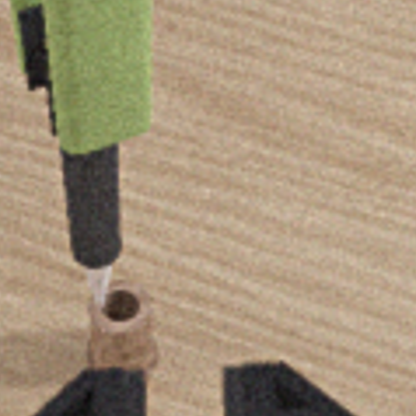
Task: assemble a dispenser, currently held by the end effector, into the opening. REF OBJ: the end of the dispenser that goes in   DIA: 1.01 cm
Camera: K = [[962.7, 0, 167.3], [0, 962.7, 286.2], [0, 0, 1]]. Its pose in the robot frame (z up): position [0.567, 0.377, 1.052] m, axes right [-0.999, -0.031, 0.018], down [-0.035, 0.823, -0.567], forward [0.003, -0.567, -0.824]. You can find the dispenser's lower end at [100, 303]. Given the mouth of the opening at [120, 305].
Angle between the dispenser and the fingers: 0°
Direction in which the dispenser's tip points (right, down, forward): [-0.02, 0.57, 0.82]
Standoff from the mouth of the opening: 3.2 mm
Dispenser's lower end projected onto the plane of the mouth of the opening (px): [100, 309]

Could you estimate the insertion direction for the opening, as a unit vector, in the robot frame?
[0.00, 0.00, -1.00]

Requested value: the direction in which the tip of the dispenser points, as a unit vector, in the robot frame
[0.00, 0.00, -1.00]

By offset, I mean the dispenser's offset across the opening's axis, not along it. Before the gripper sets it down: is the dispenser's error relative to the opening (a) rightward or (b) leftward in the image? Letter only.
b

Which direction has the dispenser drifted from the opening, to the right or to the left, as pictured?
It has drifted to the left.

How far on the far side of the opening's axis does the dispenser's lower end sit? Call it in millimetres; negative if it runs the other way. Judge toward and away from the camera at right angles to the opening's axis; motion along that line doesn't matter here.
-0.9

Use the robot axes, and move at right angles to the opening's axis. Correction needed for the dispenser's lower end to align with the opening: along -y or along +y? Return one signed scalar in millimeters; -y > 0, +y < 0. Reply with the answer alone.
+1.6
